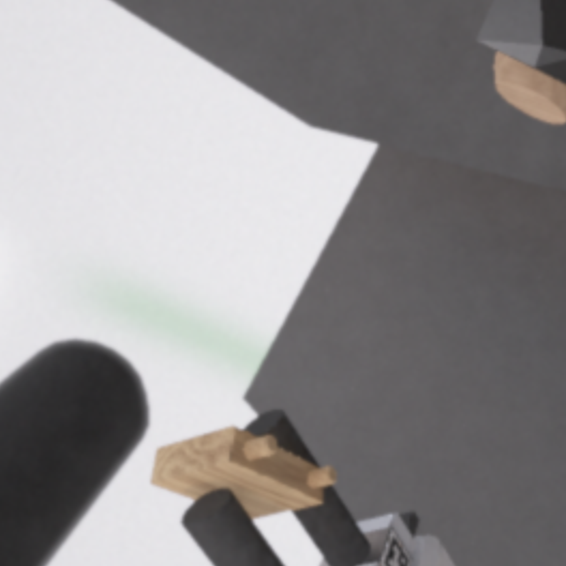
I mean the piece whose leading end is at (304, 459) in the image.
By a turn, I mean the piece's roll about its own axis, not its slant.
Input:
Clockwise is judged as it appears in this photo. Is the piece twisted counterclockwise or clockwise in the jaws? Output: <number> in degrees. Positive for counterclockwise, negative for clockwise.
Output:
31

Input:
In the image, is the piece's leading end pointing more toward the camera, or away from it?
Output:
Toward

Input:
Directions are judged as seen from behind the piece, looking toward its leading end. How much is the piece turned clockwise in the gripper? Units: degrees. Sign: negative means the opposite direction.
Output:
31
